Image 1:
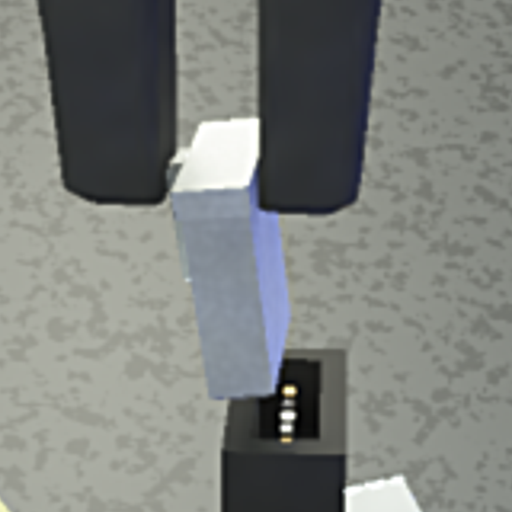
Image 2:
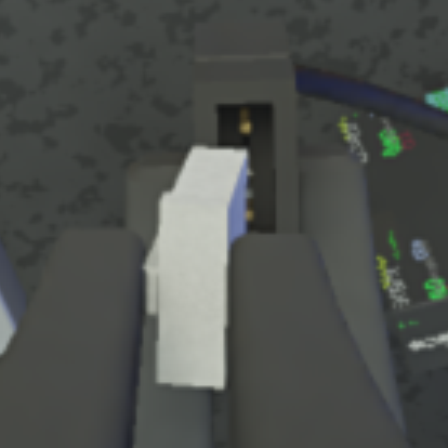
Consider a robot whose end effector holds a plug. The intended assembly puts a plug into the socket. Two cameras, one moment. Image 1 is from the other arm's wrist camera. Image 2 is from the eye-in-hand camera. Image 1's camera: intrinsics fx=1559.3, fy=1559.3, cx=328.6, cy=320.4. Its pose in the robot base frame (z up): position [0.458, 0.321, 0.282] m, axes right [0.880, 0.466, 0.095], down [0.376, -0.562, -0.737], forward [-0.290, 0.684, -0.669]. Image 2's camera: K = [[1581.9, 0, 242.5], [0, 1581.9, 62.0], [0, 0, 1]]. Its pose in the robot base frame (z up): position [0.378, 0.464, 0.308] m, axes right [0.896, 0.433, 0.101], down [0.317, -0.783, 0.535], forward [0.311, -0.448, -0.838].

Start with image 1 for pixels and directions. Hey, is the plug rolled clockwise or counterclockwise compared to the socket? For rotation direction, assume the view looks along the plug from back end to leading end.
Clockwise

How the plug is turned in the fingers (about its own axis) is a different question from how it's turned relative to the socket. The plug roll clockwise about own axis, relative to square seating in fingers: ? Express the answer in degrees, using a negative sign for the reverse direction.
-1

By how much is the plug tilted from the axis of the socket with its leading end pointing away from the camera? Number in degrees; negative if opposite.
0

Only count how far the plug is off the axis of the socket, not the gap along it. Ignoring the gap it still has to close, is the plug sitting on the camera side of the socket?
Yes

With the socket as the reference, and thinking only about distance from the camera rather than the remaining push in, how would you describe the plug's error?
Closer to the camera than the target

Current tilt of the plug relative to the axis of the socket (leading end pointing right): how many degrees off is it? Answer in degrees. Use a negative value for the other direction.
8

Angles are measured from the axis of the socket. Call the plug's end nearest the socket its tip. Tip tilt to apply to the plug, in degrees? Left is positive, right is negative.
+8°
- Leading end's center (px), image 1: (252, 358)
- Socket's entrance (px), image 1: (288, 397)
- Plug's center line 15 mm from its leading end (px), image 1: (224, 160)
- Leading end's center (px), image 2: (218, 221)
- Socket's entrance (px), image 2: (247, 177)
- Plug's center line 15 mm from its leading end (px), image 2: (193, 293)
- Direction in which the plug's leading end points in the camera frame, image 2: [0.11, -0.26, 0.96]
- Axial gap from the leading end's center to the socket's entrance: 4 mm
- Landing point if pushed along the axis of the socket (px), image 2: (218, 204)
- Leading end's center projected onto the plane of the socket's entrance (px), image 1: (251, 410)

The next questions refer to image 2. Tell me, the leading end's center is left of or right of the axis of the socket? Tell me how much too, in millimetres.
Left, 3 mm

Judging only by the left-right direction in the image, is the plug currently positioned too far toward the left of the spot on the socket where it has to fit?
Yes

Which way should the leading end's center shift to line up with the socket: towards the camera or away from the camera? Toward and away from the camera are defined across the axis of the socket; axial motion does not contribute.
Towards
